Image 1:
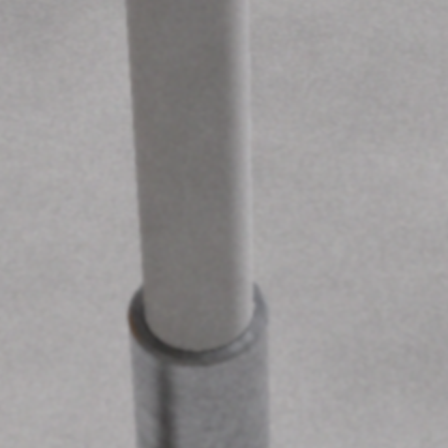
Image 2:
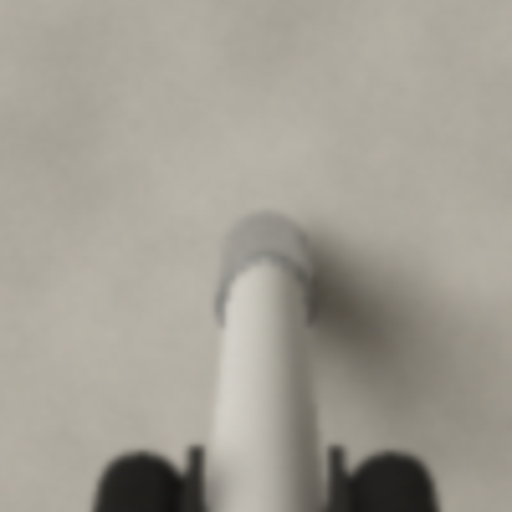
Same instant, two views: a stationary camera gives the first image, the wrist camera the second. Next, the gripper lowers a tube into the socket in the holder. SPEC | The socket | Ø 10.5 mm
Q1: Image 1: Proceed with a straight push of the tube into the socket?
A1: Yes. It's lined up and straight, so guide it straight in.
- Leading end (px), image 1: (199, 309)
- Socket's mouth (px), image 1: (198, 309)
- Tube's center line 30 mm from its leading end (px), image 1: (189, 71)
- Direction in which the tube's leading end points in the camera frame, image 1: [-0.02, 0.77, 0.64]
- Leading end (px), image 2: (266, 303)
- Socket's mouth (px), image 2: (265, 303)
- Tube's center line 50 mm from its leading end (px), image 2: (266, 398)
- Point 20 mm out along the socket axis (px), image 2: (265, 337)
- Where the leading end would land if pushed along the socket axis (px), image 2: (266, 302)
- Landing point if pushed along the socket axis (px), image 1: (199, 310)
